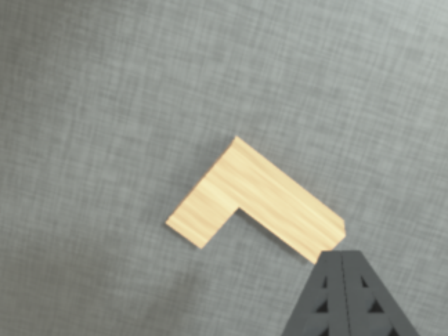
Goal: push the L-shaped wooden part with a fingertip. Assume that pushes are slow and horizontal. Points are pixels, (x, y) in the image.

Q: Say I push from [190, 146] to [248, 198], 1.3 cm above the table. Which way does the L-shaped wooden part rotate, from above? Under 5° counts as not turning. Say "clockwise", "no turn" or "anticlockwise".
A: no turn
